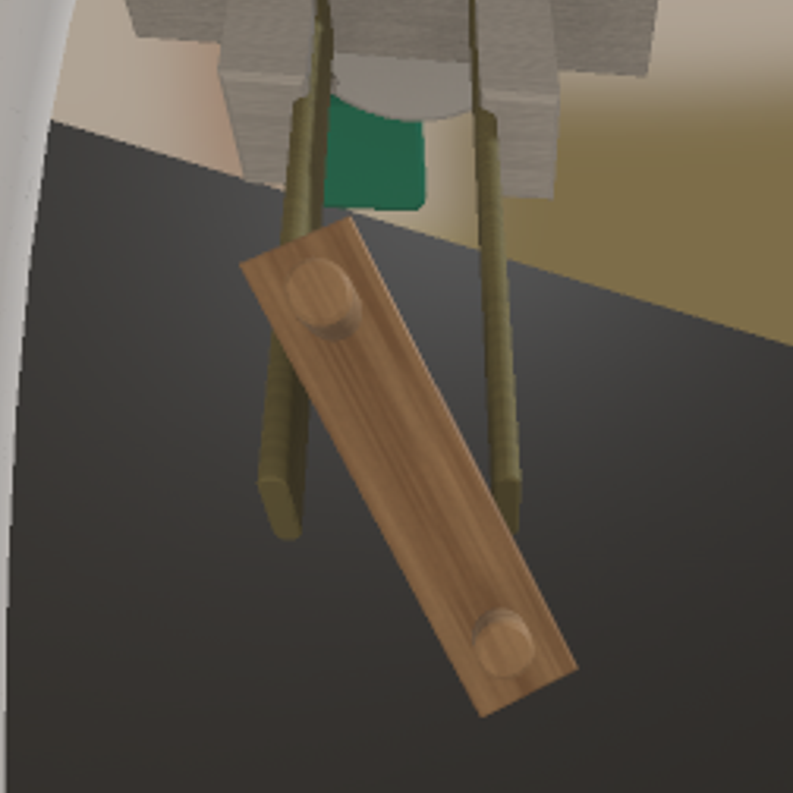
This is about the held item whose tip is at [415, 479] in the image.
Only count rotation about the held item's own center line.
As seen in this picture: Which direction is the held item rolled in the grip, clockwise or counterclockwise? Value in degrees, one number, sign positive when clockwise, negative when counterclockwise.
-25

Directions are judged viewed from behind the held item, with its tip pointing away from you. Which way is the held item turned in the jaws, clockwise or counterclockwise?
Clockwise

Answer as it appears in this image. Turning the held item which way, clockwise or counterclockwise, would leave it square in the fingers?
Clockwise

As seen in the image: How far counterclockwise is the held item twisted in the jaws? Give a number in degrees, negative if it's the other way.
+25
